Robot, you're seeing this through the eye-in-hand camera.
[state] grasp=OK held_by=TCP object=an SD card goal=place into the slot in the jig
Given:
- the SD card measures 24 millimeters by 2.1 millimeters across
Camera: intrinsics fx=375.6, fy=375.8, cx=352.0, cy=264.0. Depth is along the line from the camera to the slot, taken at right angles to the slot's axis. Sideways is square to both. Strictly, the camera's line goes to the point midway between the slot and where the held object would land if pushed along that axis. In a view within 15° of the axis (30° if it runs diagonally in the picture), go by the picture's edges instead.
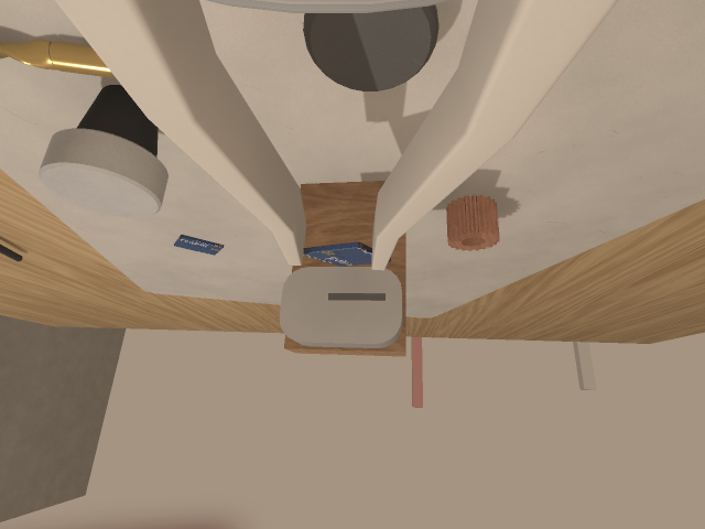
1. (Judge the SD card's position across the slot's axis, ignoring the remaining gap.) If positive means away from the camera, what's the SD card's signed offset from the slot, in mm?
+10.5 mm
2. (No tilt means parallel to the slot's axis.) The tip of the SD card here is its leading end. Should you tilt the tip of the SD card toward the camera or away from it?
toward
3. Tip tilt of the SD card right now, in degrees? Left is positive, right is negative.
-20°
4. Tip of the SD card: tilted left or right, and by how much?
Right by 20°
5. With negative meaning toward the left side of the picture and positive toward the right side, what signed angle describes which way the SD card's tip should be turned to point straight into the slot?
-20°
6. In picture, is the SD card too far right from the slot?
Yes
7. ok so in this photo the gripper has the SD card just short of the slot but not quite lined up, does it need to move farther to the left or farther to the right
farther to the left
